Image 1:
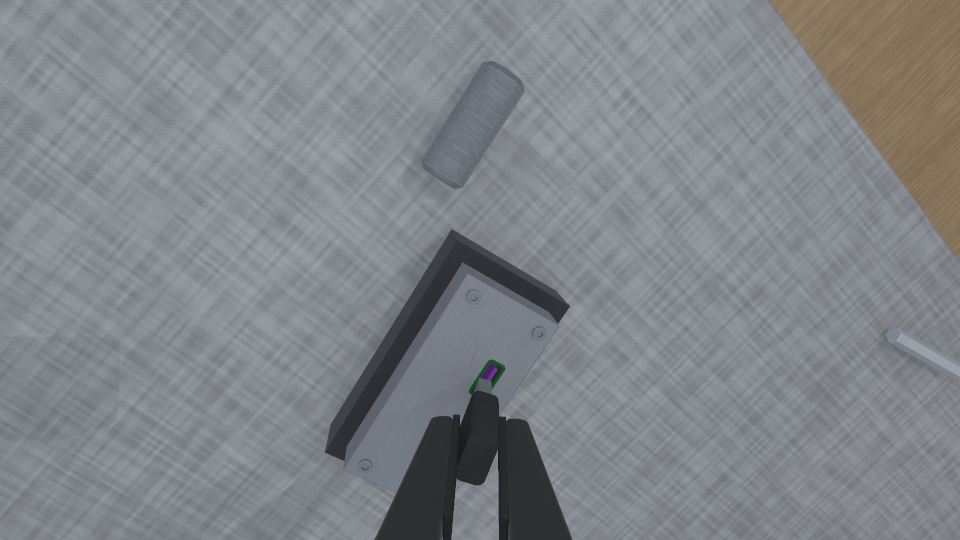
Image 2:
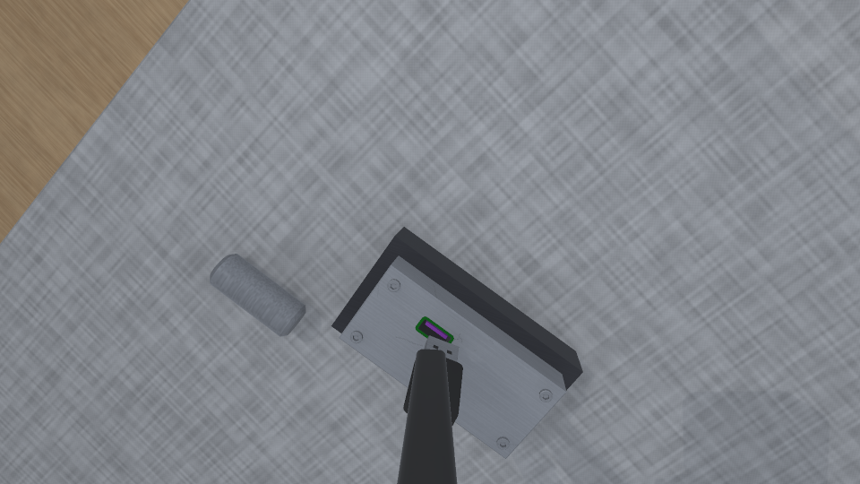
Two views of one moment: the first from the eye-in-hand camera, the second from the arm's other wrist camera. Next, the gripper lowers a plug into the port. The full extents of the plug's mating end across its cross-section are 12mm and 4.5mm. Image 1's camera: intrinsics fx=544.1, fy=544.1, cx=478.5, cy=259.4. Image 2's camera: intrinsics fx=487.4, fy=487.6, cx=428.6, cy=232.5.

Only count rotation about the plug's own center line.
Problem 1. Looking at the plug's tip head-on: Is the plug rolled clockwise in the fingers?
no
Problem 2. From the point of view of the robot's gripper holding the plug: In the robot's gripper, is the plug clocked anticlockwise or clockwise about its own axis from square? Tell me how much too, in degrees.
17.3° clockwise
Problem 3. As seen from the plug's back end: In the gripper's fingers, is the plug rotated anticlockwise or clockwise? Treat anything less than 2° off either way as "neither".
clockwise
